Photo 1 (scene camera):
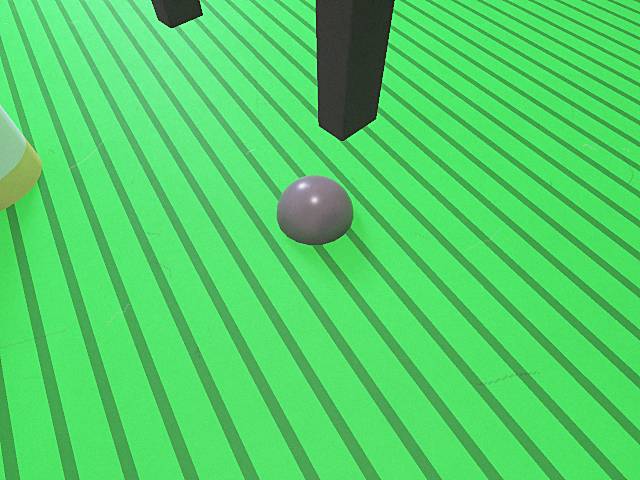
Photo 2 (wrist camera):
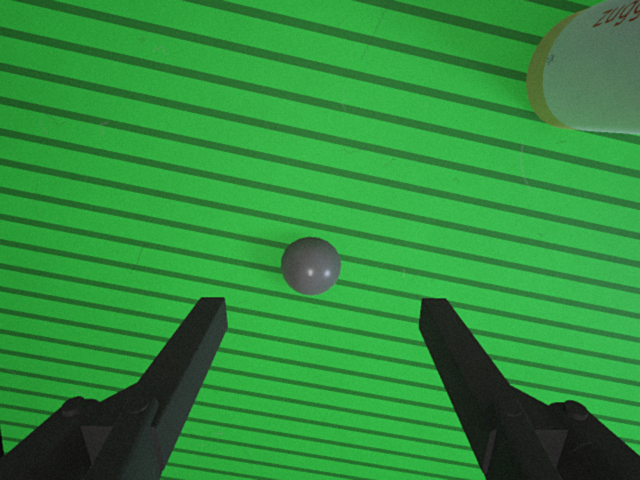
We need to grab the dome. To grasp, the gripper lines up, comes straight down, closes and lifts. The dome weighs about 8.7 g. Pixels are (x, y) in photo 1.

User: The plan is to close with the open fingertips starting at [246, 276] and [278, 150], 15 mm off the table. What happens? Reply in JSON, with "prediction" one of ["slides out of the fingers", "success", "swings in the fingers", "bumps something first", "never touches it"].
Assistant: {"prediction": "never touches it"}
